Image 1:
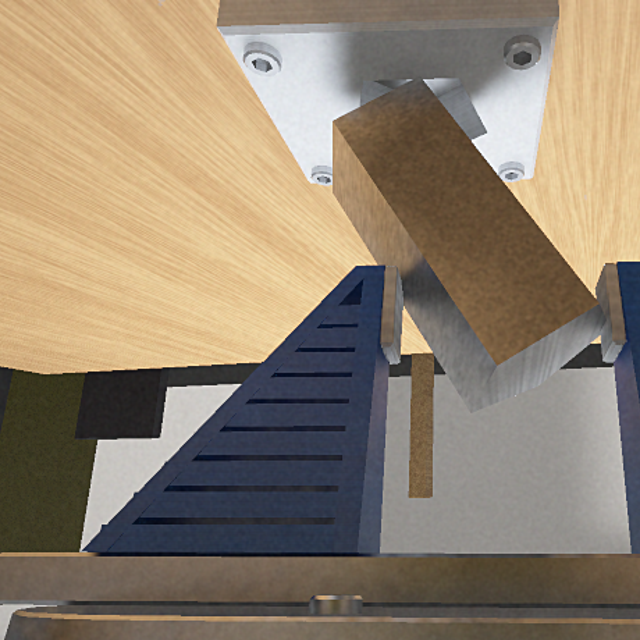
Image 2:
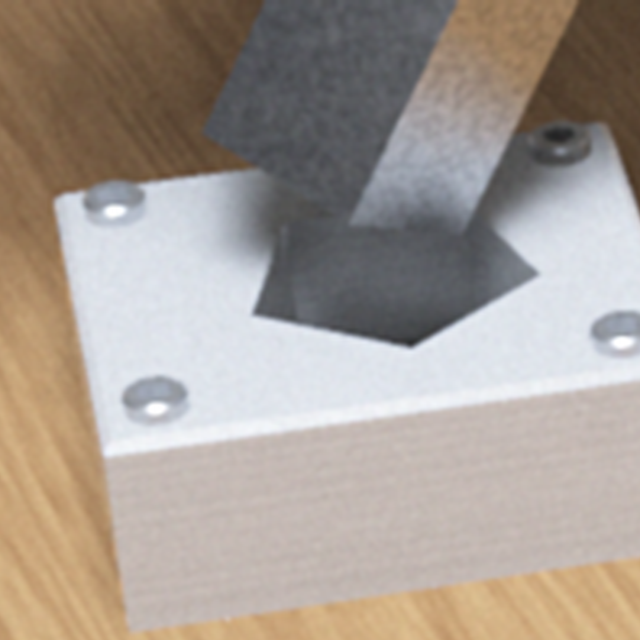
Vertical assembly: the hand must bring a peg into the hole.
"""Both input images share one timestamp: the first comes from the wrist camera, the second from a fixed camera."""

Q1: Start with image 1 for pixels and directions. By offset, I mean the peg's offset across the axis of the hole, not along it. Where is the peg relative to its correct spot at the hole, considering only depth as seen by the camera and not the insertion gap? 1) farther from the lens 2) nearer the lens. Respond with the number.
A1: 2
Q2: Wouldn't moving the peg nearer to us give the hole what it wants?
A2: No
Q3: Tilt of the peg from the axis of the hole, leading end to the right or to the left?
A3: Left
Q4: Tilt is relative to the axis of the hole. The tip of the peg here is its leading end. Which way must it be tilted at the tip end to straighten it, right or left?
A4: right
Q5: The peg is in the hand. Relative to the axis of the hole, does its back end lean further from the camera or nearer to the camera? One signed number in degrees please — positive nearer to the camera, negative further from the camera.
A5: 13.3
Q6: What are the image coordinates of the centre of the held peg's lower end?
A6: (390, 144)
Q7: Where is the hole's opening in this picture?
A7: (418, 120)
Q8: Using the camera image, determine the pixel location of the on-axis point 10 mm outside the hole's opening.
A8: (417, 165)
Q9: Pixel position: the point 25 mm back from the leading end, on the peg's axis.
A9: (459, 242)
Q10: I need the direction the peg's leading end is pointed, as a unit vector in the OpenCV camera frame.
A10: [-0.52, -0.78, 0.34]
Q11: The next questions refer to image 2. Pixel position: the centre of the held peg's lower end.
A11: (326, 167)
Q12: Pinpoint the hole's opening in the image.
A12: (390, 271)
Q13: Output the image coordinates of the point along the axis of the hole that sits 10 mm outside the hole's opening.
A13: (380, 180)
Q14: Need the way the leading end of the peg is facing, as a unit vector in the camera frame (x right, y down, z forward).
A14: [-0.47, 0.83, 0.29]
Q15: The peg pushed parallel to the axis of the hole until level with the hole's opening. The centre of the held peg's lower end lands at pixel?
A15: (335, 249)
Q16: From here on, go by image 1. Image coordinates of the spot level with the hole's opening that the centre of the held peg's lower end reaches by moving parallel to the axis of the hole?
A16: (391, 103)
